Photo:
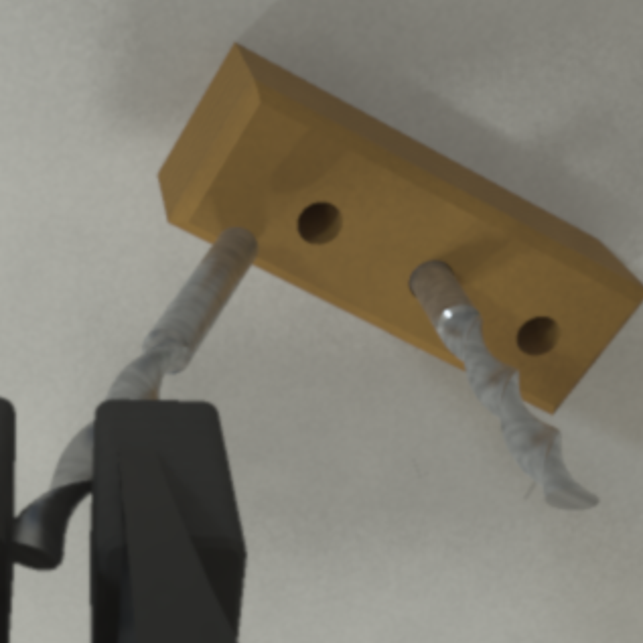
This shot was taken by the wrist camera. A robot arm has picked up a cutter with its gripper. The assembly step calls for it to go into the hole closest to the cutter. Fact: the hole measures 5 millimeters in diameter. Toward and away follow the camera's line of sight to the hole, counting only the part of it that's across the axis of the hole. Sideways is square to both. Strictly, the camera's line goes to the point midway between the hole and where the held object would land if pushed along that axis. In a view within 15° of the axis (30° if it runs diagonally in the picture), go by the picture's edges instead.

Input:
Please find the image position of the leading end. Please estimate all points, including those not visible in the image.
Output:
[238, 245]
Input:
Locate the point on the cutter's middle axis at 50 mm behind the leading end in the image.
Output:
[70, 492]
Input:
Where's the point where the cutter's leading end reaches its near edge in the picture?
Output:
[232, 230]
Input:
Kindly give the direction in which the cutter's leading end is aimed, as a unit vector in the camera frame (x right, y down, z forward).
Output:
[0.36, -0.44, 0.82]
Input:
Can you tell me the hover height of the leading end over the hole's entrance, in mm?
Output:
4.0 mm
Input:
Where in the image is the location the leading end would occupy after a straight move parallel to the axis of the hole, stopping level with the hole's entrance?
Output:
[233, 231]
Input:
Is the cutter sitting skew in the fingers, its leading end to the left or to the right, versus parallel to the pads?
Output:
right
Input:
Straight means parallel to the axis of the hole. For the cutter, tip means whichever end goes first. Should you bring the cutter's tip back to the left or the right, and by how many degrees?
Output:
The left, 20°
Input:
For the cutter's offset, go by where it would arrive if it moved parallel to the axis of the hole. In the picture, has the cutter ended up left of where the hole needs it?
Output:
Yes
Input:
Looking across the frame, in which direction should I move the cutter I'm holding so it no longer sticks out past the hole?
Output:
To the right.
